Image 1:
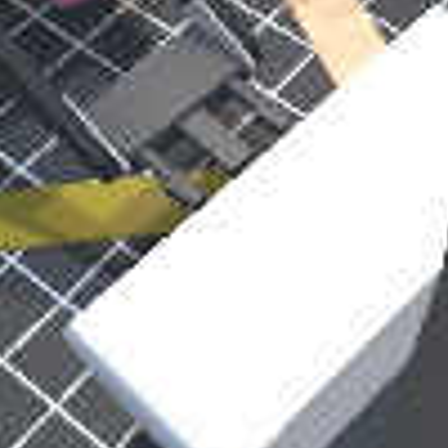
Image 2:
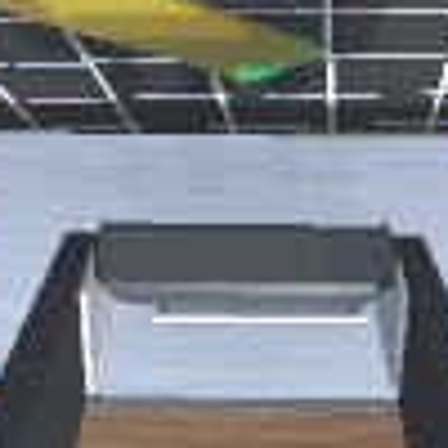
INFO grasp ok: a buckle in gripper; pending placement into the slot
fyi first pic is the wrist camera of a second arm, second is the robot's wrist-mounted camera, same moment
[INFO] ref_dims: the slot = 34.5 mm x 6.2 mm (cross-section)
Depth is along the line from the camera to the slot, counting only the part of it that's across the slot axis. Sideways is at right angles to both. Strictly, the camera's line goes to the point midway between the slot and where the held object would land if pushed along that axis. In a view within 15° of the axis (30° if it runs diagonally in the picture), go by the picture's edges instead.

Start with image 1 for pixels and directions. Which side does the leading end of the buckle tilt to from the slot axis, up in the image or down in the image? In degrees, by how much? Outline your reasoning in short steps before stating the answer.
Leading end at [246, 168]
30 mm back along its center line: [164, 98]
If it were straight, that would be at [164, 99]
The difference has a component of 1.4 px up in the image
At about 4.15 px/mm, that's 1.4 / 4.15 = 0.3 mm
Its rear end leans asin(0.3 / 30) = 1° that way, so its leading end points down in the image
Final answer: down, 1°
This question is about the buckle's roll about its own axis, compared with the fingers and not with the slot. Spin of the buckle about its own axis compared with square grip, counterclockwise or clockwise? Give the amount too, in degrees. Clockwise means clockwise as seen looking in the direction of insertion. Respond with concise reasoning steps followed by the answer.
Across its leading end, its midline runs from [196, 211] to [294, 127]
Square in the fingers, that would run from [196, 211] to [294, 127]
So it's rolled about 0°
Final answer: 0°
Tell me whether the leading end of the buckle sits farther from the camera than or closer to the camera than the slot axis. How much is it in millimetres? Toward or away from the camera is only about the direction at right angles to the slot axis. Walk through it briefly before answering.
Leading end at [246, 168], slot at [271, 173]
Gap along the axis ≈ 5.6 mm
Pushed straight in, it lands at [262, 181]
Its miss has a component of 1.3 px closer to the camera
Scale that way ≈ 2.07 px/mm
Offset = 1.3 / 2.07 = 0.6 mm
Final answer: closer, 0.6 mm
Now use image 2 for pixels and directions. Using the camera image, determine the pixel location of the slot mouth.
[259, 296]
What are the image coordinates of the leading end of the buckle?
[242, 291]
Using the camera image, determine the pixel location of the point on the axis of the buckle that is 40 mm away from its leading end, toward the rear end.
[245, 257]
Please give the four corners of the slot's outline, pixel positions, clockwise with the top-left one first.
[157, 276], [362, 278], [362, 315], [156, 313]
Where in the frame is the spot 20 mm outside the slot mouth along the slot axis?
[262, 281]
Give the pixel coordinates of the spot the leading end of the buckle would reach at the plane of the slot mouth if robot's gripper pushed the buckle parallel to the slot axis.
[242, 295]
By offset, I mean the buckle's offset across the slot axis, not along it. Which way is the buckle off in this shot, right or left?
It's off to the left.
